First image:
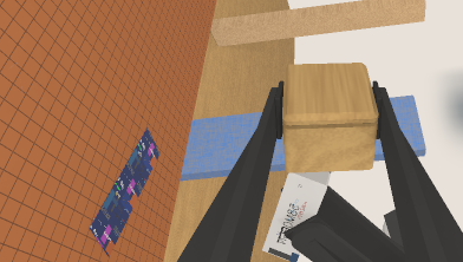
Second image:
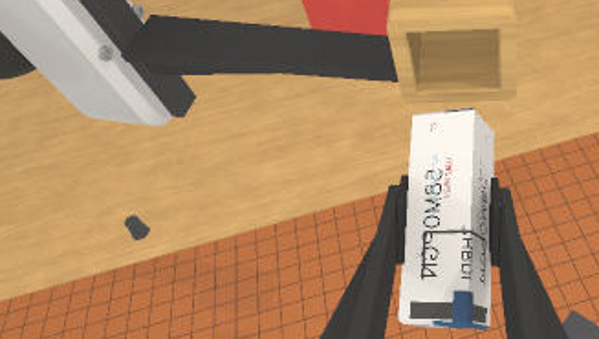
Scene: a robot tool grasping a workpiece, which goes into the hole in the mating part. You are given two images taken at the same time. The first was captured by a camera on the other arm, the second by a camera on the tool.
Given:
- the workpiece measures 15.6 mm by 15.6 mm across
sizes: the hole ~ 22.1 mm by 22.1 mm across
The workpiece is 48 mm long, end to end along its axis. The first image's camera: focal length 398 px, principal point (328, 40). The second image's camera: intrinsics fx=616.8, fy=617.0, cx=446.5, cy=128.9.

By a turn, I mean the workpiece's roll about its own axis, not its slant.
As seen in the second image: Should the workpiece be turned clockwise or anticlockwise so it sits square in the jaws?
clockwise
